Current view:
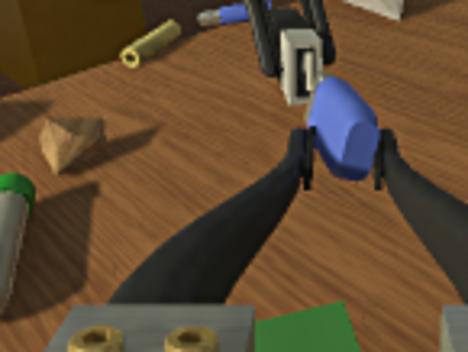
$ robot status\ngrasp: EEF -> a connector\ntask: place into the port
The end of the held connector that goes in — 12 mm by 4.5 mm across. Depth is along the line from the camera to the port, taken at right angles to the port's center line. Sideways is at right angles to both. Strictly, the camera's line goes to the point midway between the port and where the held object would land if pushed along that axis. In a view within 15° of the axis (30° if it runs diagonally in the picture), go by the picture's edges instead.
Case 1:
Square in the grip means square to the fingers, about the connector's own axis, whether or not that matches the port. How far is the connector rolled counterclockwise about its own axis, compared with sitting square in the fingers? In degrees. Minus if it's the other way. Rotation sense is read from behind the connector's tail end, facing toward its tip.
-14
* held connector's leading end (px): (318, 96)
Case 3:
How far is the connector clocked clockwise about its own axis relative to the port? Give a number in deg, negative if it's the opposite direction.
16
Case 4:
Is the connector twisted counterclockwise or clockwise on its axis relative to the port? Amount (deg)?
16° clockwise
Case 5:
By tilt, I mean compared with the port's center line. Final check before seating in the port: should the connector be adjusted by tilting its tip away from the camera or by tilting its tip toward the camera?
It should be adjusted by tilting its tip 3° toward the camera.
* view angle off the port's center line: 19°
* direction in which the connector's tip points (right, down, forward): [-0.22, -0.19, 0.96]
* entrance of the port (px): (305, 73)
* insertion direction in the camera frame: [-0.22, -0.25, 0.94]
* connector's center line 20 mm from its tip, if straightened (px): (336, 126)
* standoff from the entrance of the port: 9 mm
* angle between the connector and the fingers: 12°
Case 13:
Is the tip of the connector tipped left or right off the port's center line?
left
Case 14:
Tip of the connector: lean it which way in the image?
Right
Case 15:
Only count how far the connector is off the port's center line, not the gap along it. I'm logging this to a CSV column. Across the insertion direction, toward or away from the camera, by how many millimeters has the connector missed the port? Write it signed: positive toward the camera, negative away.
-4
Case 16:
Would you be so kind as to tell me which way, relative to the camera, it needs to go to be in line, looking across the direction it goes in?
Toward the camera
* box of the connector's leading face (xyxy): [303, 70, 334, 123]
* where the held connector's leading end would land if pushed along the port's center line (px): (312, 85)
